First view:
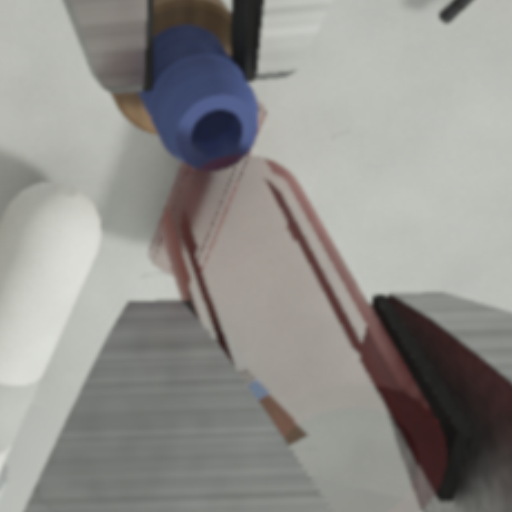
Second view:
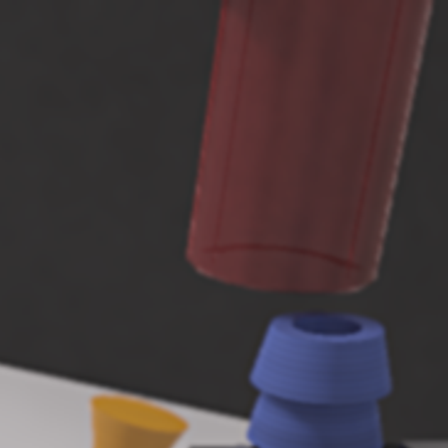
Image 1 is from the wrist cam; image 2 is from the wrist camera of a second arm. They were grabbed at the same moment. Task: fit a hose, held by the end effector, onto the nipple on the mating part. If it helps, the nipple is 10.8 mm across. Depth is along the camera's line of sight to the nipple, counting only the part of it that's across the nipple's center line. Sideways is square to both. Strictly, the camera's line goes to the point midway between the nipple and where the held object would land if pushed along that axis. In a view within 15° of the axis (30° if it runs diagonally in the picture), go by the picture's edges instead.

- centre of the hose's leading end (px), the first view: [234, 222]
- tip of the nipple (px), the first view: [216, 134]
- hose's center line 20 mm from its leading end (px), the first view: [271, 309]
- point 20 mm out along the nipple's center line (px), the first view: [265, 217]
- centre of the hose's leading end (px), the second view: [279, 267]
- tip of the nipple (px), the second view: [327, 326]
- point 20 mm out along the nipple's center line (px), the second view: [359, 54]
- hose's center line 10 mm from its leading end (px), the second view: [301, 144]
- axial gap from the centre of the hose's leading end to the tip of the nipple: 2.4 mm
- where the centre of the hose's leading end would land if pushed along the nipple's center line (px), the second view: [276, 296]
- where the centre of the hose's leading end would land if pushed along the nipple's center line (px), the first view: [228, 212]

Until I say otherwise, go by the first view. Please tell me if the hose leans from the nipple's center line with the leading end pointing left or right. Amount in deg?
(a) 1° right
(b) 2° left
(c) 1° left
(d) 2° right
d

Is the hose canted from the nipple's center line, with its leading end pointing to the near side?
no

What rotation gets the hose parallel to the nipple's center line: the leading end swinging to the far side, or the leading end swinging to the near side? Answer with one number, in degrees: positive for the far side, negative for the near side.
-4

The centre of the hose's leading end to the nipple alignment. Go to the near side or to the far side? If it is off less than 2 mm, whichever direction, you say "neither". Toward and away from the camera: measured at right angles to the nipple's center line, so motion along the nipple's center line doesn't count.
near side

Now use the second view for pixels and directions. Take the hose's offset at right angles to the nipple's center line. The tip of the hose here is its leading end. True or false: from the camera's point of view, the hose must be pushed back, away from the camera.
False

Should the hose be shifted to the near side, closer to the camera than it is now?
Yes

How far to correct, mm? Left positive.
-4.2 mm

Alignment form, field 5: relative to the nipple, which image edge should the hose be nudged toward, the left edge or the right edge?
Right edge
